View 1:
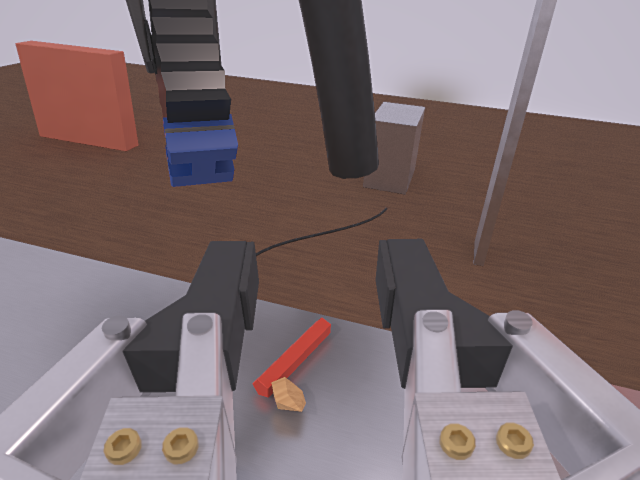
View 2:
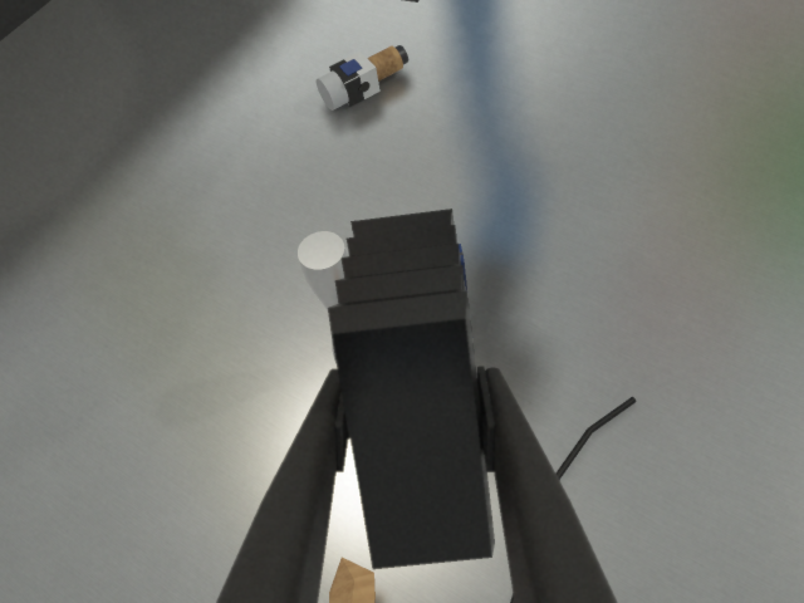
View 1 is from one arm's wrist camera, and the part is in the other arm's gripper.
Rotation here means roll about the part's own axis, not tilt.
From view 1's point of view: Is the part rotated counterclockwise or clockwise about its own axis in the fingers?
Clockwise

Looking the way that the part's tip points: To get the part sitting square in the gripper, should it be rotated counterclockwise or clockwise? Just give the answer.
Clockwise

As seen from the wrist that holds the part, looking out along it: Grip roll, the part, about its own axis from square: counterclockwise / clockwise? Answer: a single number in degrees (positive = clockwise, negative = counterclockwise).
-7
